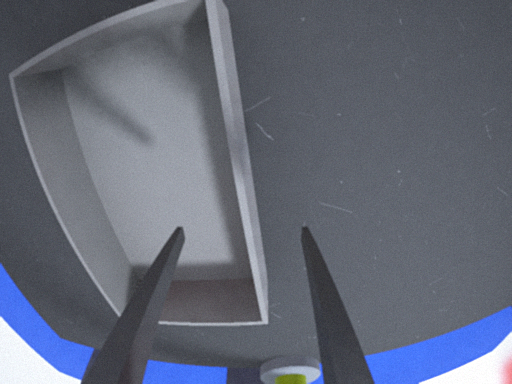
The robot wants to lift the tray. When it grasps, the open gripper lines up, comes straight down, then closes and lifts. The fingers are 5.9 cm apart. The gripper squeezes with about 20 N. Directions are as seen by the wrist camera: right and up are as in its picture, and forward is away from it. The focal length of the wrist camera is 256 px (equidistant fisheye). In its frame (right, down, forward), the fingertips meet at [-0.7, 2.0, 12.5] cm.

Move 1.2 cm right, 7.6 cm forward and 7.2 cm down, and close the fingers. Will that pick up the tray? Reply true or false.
false

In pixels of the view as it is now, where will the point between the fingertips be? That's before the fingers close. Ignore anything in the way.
[262, 302]

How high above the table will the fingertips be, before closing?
2.7 cm
